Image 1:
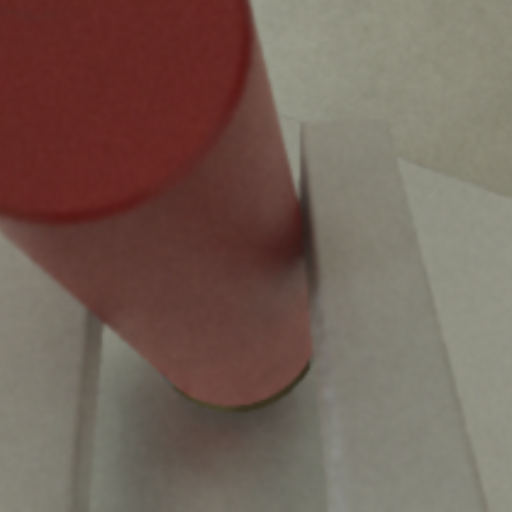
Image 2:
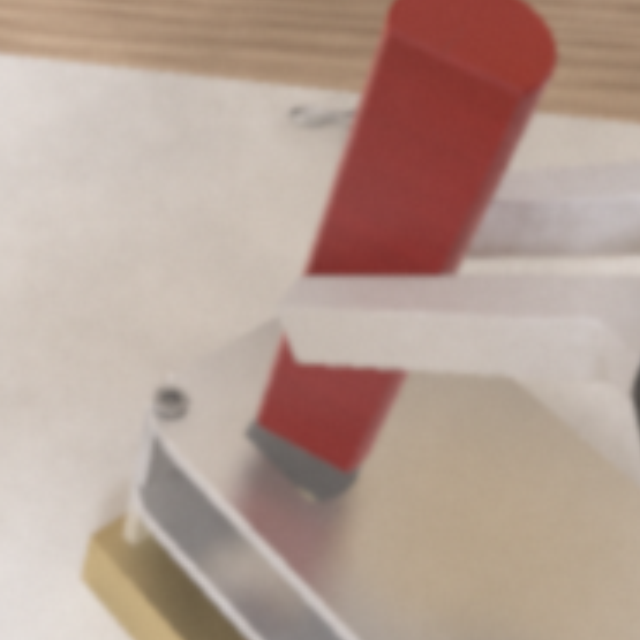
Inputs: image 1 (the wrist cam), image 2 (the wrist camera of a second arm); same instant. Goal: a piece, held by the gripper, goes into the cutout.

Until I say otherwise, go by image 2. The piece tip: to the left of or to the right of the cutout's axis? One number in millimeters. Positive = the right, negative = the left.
+0.8
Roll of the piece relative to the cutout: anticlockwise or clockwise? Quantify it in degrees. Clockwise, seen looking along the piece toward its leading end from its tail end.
Anticlockwise, 22 degrees
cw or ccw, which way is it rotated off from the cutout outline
ccw
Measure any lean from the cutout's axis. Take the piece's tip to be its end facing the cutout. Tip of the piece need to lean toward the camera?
Yes
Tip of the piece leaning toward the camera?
No
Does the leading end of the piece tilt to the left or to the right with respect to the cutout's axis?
Left
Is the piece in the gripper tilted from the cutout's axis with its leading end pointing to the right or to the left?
Left
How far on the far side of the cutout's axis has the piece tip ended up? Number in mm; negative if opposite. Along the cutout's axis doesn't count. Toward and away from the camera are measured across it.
-0.4
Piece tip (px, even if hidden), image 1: (231, 310)
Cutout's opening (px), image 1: (232, 319)
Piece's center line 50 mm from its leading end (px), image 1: (165, 201)
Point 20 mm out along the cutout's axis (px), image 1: (234, 275)
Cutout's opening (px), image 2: (302, 451)
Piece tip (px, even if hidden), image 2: (315, 425)
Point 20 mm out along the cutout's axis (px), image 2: (327, 375)
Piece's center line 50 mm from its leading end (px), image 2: (392, 235)
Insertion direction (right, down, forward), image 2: [-0.15, 0.68, 0.72]
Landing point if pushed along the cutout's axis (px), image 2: (306, 454)
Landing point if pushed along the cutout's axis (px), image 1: (230, 326)
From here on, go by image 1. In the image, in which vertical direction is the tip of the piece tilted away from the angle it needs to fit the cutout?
Up
